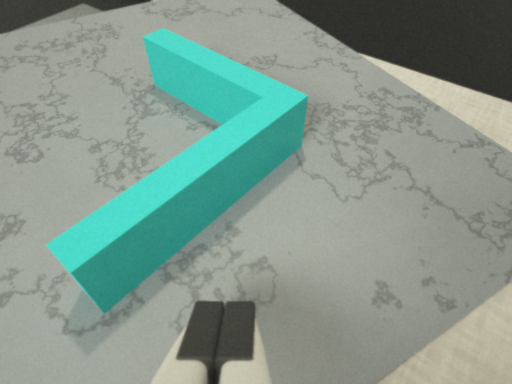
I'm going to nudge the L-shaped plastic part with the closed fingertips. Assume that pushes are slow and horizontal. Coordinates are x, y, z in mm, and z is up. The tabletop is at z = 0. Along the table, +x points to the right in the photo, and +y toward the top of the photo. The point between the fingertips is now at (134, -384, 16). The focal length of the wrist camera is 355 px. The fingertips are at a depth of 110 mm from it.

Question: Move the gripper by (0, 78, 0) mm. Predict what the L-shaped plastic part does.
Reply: It slides along with almost no turn.

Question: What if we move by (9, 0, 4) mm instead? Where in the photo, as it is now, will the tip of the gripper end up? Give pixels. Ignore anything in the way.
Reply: (253, 318)

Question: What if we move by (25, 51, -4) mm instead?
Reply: (293, 201)

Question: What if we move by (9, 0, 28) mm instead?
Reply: (254, 281)
